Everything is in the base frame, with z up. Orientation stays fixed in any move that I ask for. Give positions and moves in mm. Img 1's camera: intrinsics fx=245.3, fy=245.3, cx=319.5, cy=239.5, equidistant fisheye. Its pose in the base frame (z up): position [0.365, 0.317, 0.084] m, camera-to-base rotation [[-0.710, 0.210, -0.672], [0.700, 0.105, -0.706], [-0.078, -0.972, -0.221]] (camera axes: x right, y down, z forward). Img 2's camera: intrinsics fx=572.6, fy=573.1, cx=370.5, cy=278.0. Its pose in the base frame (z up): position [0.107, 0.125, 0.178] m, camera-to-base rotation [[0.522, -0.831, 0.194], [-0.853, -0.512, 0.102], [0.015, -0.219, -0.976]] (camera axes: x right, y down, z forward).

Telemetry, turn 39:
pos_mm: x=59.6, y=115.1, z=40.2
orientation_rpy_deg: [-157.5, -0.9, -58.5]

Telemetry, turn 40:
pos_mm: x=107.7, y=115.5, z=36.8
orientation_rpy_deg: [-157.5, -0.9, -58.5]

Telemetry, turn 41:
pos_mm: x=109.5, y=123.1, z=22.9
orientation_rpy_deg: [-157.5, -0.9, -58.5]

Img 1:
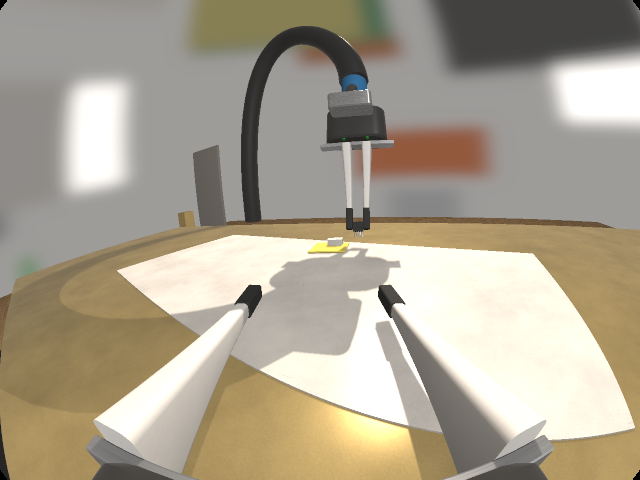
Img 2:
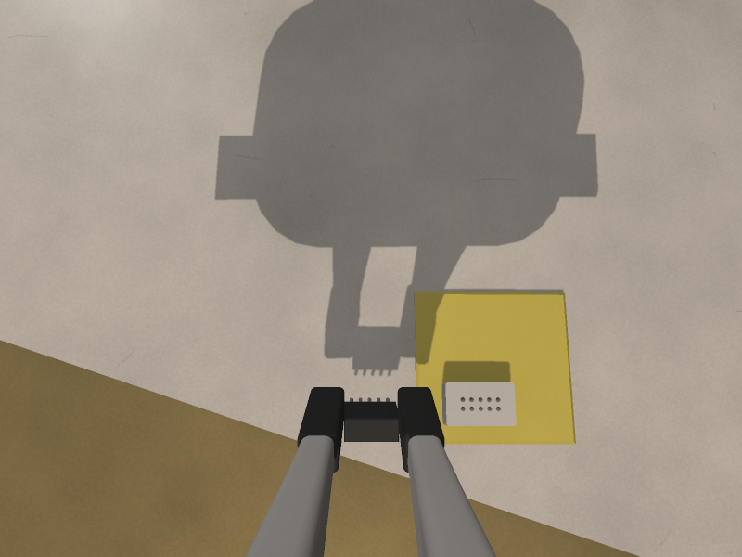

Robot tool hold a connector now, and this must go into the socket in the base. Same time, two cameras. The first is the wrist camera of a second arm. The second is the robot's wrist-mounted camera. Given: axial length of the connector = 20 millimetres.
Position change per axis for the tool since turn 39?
x=49.9, y=8.0, z=-17.3
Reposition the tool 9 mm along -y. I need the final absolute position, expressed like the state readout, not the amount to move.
x=109.5, y=114.1, z=22.9
